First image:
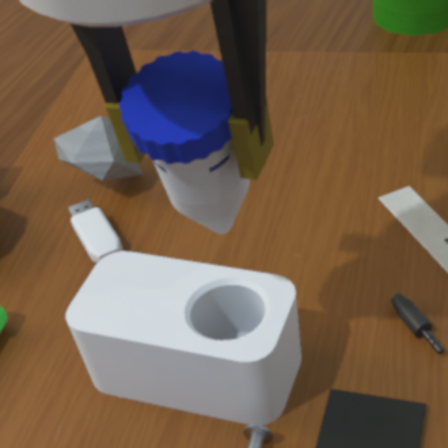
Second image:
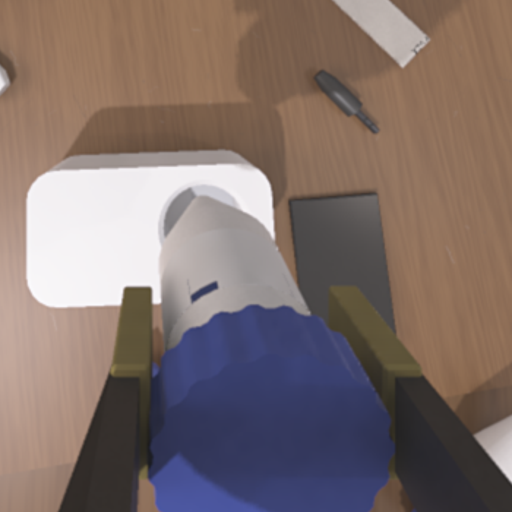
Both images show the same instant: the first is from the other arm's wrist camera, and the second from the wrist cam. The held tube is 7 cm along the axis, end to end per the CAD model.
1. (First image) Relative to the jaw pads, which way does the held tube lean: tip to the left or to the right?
Left

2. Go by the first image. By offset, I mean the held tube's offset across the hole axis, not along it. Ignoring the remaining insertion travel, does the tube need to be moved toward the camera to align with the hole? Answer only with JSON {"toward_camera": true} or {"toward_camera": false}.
{"toward_camera": true}

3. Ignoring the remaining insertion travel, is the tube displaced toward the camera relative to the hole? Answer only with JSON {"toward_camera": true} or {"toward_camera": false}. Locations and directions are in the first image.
{"toward_camera": false}

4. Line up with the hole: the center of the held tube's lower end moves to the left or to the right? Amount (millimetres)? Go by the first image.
Left, 4 mm

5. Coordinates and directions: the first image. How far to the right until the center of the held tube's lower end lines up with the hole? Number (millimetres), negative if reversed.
-4

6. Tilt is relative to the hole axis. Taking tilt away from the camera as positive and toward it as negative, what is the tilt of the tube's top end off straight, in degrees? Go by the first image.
-15°

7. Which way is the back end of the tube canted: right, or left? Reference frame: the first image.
It's canted left.

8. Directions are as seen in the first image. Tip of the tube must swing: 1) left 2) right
1
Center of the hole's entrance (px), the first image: [227, 308]
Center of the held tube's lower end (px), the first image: [222, 225]
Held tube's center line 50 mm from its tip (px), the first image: [193, 140]
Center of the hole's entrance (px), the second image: [205, 228]
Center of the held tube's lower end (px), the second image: [202, 206]
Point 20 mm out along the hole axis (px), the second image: [211, 247]
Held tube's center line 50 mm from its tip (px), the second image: [240, 345]
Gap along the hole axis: 29 mm
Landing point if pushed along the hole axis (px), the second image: [194, 186]
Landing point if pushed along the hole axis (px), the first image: [232, 280]
